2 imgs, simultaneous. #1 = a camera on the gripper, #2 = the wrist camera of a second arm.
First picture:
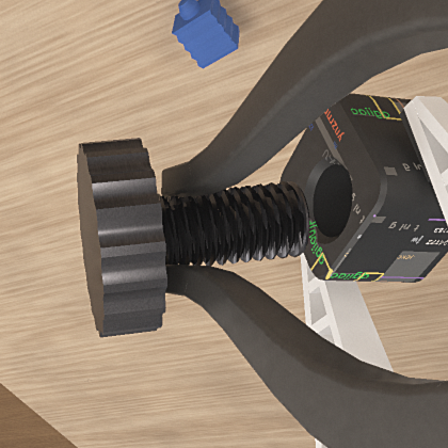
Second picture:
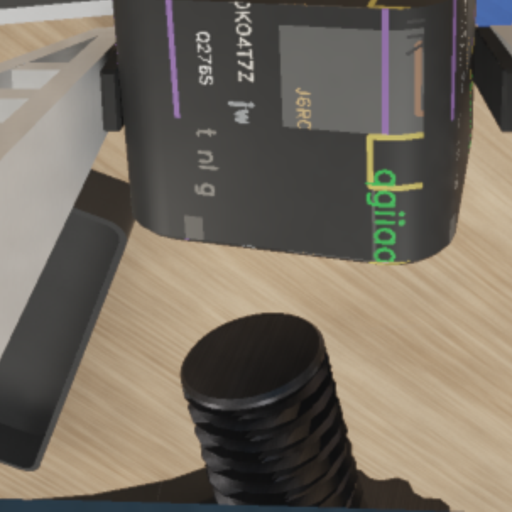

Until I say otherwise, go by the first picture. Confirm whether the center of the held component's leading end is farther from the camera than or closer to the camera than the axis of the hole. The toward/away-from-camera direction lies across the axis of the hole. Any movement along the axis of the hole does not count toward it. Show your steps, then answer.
The first picture: tip at [295, 218], hole at [326, 200]
The second picture: tip at [250, 353], hole at [315, 187]
Let g be the gap along the axis, d the offset away from the first picture's camera, and s the offset downward in the first picture
s ≈ 5.3 mm
In the first picture it looks 7.2 mm out along the axis: 0.85 g + 0.53 d - 0.01 s = 7.2
In the second picture it looks -8.9 mm across the axis (right is positive): 0.85 d + 0.53 s = -8.9
Solving: g = 17.1 mm, d = -13.8 mm
Answer: closer
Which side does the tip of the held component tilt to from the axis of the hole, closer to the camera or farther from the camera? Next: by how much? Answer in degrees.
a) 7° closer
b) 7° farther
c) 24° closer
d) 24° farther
a
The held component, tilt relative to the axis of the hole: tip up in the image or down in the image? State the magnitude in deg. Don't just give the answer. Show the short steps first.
Tip at [295, 218]
50 mm back along its center line: [102, 239]
If it were straight, that would be at [106, 209]
The difference has a component of 31.2 px down in the image
At about 4.13 px/mm, that's 31.2 / 4.13 = 7.6 mm
Its back end leans asin(7.6 / 50) = 9° that way, so its tip points up in the image
Answer: up, 9°
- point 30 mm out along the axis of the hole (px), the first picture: [228, 194]
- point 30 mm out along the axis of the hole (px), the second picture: [320, 373]
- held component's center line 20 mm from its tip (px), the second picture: [285, 481]
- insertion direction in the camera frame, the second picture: [-0.05, -0.95, -0.31]
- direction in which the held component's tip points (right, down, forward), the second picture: [-0.23, -0.94, -0.24]
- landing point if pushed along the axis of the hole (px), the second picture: [244, 235]
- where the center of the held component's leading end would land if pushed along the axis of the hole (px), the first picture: [354, 221]
